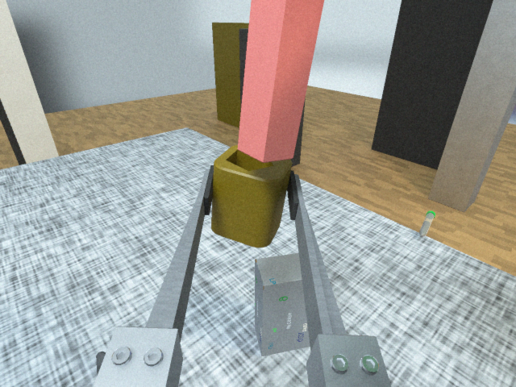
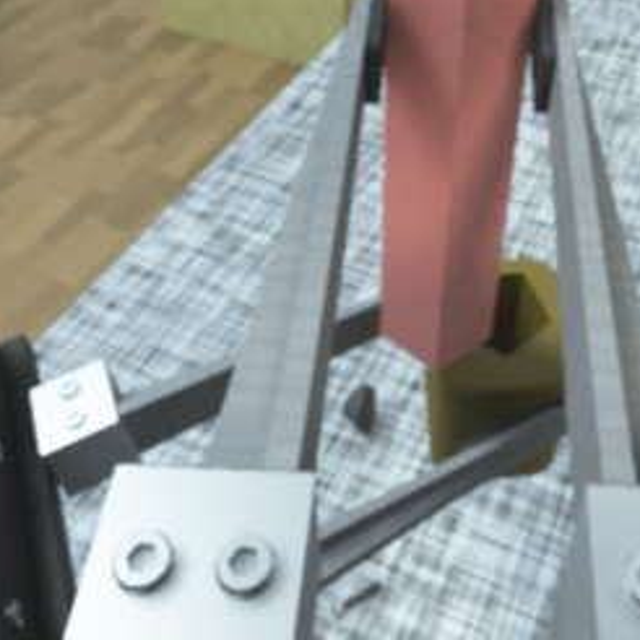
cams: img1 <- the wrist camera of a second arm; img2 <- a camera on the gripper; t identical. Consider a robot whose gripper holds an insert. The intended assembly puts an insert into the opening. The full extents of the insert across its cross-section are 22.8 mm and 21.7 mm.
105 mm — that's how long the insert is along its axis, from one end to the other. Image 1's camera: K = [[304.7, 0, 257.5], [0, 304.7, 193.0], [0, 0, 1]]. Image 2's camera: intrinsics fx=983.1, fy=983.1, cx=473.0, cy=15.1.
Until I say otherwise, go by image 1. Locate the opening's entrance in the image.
x=250, y=159

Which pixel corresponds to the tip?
x=265, y=151

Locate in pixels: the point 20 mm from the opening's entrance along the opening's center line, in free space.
x=254, y=120

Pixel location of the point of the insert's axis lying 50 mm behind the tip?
x=285, y=13

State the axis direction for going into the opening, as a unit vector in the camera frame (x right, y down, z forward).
[-0.12, 0.84, 0.53]

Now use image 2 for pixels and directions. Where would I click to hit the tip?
x=435, y=323

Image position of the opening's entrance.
x=499, y=309

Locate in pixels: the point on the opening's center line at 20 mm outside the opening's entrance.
x=506, y=254

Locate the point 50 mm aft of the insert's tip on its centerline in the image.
x=448, y=157

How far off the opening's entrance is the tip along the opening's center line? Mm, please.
13.7 mm

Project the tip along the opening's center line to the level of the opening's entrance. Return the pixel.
x=433, y=360

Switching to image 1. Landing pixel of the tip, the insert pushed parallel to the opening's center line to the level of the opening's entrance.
x=261, y=180

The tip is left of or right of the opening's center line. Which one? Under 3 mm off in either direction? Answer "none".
right

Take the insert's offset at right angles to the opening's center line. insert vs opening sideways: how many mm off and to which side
6.6 mm, right

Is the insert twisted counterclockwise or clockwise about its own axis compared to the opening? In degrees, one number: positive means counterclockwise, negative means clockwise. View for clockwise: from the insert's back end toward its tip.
-4.9

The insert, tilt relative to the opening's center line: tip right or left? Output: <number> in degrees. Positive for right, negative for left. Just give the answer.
-0.1

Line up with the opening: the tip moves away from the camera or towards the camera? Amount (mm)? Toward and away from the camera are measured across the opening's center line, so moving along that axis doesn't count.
away, 19.1 mm

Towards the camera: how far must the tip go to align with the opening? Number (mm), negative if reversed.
-19.1

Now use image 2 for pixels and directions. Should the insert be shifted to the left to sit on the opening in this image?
No

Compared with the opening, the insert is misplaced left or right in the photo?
Left
